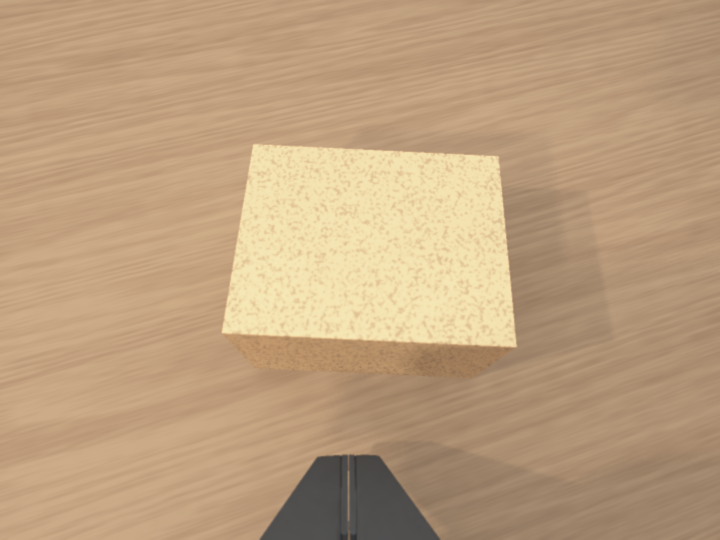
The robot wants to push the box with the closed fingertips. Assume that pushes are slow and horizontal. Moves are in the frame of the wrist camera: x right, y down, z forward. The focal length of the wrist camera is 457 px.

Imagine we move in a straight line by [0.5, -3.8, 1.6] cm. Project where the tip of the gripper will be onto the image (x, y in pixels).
[366, 306]

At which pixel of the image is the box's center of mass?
[369, 268]

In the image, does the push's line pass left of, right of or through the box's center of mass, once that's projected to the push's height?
Through it

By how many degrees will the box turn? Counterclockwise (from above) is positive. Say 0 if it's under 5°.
0

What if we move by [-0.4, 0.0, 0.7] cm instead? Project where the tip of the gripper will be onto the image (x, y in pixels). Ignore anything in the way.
[333, 449]
